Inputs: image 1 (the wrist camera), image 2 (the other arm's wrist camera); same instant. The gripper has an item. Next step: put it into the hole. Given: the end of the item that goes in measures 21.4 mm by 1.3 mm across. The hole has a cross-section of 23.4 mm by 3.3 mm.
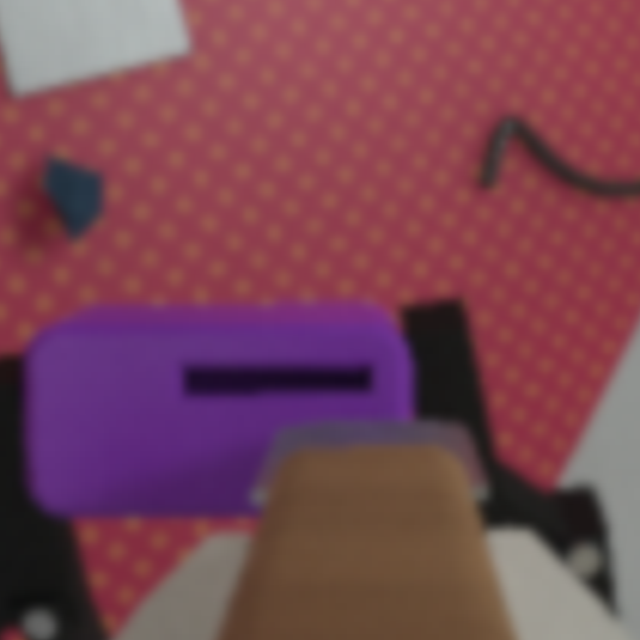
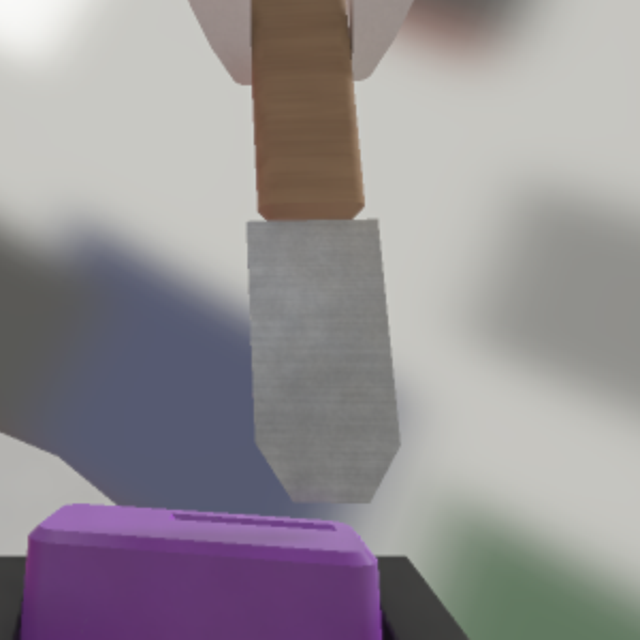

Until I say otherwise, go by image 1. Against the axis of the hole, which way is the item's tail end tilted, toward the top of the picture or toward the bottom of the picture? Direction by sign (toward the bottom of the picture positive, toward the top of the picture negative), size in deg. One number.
0
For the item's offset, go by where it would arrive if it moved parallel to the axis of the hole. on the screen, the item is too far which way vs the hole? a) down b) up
a
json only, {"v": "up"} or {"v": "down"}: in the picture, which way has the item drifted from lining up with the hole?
{"v": "down"}
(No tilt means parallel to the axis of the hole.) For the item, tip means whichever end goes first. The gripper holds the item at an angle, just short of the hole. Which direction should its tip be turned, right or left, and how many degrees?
Left, 2 degrees
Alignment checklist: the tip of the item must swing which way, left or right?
left
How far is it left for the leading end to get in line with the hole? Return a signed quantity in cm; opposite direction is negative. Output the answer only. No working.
+1.2
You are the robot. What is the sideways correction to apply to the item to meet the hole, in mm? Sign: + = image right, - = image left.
-12 mm
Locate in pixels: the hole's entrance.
(276, 382)
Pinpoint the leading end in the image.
(372, 422)
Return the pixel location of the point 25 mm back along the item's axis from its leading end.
(371, 461)
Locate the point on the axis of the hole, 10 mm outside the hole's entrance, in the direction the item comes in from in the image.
(273, 393)
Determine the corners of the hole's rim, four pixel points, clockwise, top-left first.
(180, 369), (371, 367), (371, 394), (181, 395)
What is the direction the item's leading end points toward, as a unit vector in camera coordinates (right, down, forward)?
[0.02, 0.07, 1.00]
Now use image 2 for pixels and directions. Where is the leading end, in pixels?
(330, 502)
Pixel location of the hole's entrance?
(251, 521)
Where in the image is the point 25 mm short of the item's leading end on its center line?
(318, 327)
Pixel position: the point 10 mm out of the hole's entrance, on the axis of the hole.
(251, 451)
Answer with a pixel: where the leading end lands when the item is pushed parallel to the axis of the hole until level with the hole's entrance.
(332, 533)
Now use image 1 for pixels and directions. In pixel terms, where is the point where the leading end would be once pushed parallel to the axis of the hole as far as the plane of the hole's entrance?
(371, 417)
